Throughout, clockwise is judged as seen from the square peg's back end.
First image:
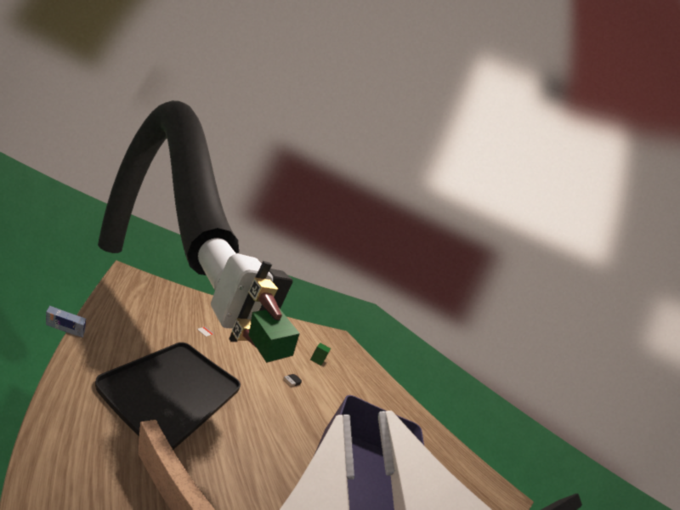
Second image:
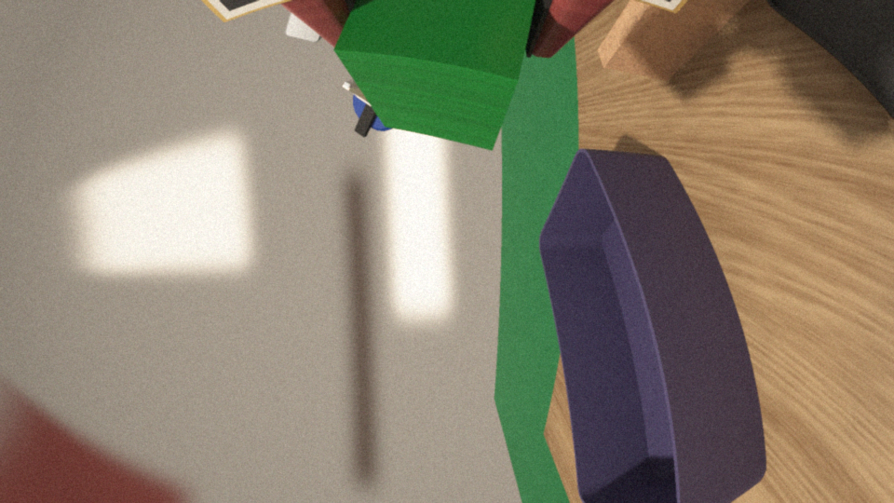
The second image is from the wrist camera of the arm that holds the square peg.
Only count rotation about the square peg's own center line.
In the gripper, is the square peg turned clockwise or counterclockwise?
clockwise
